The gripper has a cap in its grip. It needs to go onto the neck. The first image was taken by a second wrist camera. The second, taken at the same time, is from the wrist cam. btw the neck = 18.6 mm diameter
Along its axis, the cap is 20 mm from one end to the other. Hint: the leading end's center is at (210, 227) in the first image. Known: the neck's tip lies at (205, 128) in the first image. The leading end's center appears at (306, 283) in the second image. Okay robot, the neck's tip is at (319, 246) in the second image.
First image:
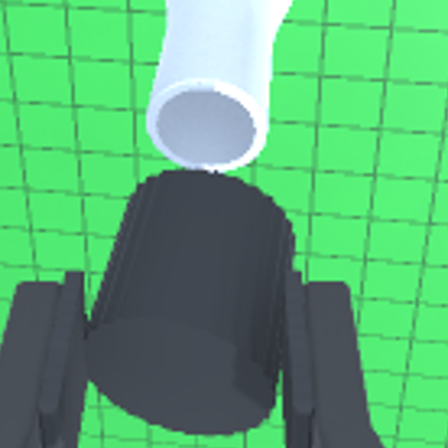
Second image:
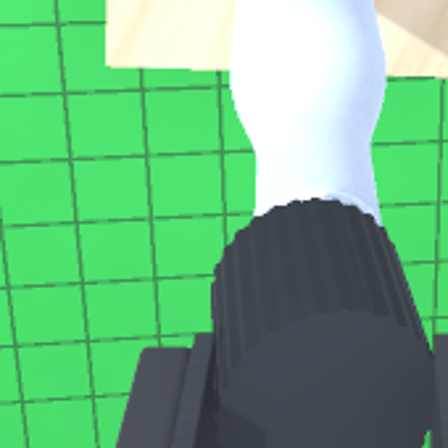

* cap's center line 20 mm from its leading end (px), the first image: (176, 377)
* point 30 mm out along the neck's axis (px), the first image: (177, 318)
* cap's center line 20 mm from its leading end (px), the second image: (330, 408)
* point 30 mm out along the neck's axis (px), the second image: (330, 435)
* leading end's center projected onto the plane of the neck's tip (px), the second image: (304, 216)
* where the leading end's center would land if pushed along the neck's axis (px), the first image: (219, 155)
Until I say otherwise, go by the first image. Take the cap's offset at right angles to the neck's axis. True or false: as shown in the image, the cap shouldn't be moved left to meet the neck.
False
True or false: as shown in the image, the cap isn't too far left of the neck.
True
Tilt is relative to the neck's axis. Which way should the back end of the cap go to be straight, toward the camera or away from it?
Toward the camera, by 5°.
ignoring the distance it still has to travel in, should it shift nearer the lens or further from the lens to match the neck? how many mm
nearer the lens, 5 mm
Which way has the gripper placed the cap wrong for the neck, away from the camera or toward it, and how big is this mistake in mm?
Away from the camera, 5 mm.
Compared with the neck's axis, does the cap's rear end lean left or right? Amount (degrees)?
left, 5°
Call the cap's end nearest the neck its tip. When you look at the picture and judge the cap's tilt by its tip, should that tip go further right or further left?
The tip should go further left.
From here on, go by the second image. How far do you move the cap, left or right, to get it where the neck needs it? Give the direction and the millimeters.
2 mm right
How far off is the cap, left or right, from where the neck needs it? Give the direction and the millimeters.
2 mm left
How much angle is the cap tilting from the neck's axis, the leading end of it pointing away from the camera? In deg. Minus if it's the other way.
4
